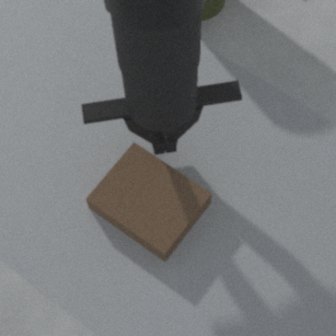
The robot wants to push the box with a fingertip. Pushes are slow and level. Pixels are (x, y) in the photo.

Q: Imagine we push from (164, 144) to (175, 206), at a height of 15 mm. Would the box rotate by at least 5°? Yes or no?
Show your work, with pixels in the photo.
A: In the photo, it goes mostly down.
The center of mass is at (149, 201).
The push's line passes right of the center of mass.
Pushing down, right of the center of mass, turns it clockwise.
Answer: Yes
